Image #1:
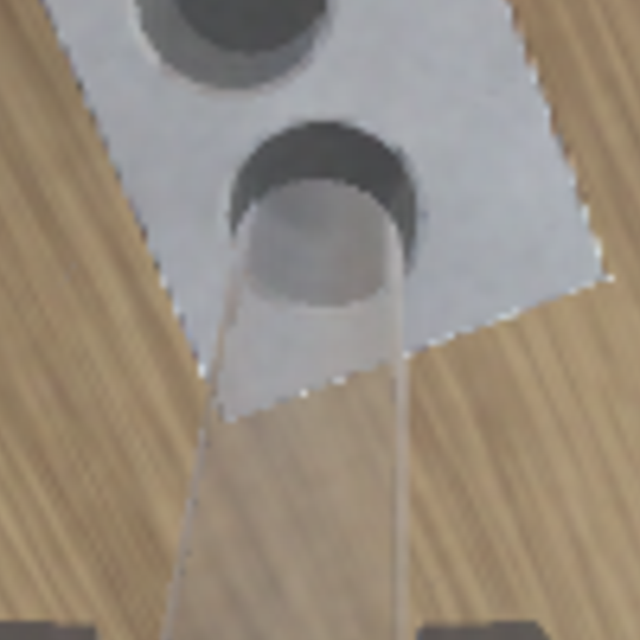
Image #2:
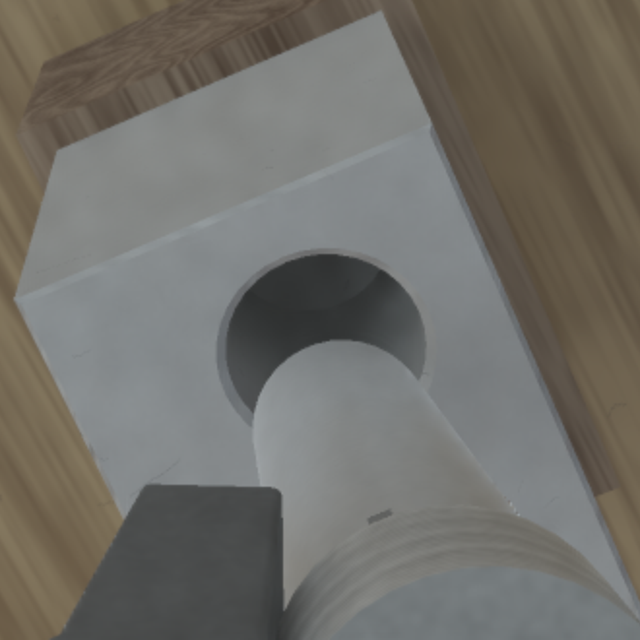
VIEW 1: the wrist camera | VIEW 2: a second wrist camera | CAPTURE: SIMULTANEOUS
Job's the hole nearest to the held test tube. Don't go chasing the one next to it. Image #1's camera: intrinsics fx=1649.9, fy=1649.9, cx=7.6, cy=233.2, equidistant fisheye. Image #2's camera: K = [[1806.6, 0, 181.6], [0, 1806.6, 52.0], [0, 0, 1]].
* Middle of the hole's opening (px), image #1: (323, 217)
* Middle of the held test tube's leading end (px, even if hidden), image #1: (317, 252)
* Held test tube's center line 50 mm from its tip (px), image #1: (289, 583)
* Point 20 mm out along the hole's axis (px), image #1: (320, 261)
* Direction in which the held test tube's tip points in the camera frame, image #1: [0.20, -0.45, 0.87]
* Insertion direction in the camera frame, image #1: [0.20, -0.21, 0.96]
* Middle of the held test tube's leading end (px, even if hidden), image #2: (341, 428)
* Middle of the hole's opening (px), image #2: (326, 352)
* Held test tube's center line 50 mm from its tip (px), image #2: (406, 580)
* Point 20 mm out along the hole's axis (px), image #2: (340, 440)
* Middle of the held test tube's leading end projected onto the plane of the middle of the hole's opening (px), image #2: (329, 354)
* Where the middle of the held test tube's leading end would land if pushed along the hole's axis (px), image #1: (320, 215)
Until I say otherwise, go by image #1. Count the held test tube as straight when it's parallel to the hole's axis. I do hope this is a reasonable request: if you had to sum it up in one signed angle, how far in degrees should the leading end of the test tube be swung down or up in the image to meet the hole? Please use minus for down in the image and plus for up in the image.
-14°
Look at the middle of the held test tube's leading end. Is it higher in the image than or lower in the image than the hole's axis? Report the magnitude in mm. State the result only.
Higher, 0.2 mm
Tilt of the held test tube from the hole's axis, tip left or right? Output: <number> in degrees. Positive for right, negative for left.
0
